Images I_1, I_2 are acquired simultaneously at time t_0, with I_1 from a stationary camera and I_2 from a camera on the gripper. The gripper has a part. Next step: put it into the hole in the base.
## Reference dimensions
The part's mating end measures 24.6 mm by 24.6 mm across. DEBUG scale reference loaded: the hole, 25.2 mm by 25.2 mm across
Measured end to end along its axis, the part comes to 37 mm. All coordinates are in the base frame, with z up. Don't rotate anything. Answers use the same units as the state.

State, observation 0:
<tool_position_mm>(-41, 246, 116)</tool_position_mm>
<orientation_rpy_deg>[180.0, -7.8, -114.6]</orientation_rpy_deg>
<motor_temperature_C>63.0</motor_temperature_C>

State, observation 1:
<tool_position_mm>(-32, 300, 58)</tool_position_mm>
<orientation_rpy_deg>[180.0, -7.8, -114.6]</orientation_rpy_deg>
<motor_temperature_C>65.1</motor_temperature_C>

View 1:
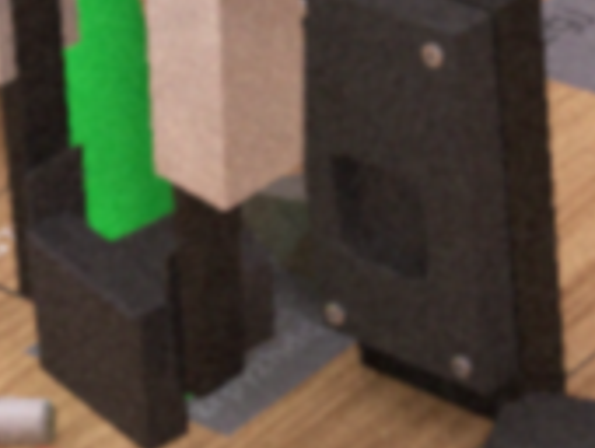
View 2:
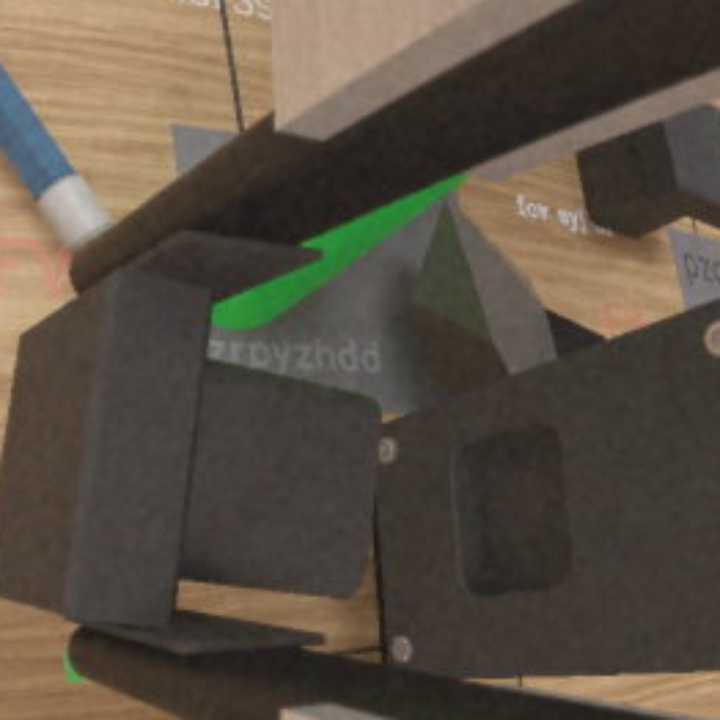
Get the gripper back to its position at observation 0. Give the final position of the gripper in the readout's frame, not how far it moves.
(-41, 246, 116)
